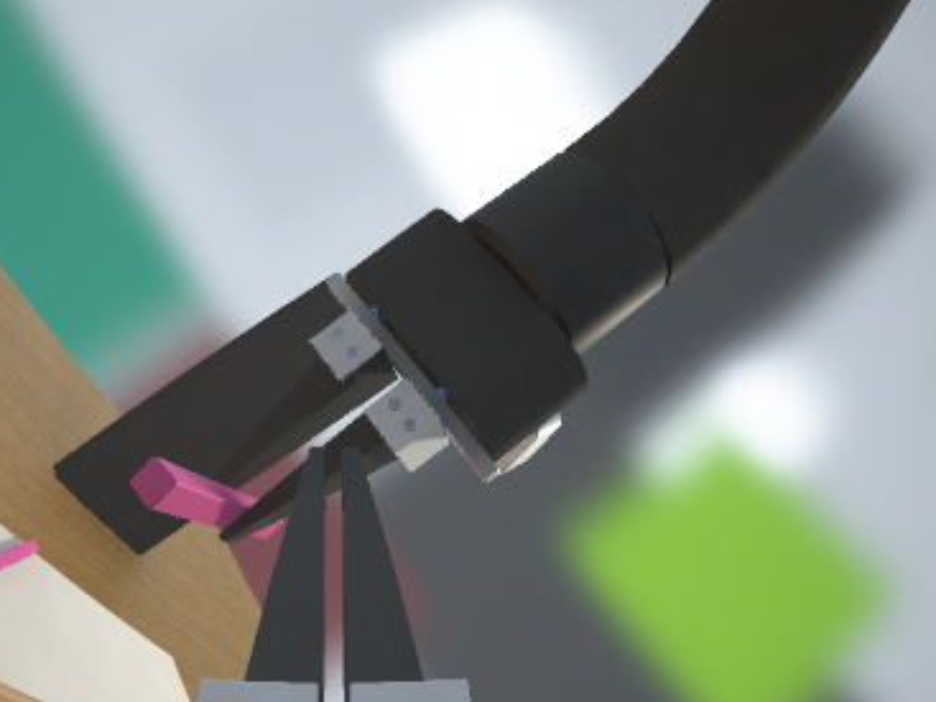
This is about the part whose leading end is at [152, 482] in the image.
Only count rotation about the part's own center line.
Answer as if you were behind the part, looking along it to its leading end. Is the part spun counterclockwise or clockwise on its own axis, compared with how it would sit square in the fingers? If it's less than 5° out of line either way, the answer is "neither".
clockwise

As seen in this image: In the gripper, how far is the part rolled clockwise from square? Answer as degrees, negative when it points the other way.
-9

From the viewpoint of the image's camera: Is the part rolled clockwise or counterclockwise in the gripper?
counterclockwise

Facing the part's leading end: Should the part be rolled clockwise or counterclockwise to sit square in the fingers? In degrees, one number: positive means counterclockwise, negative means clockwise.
-9
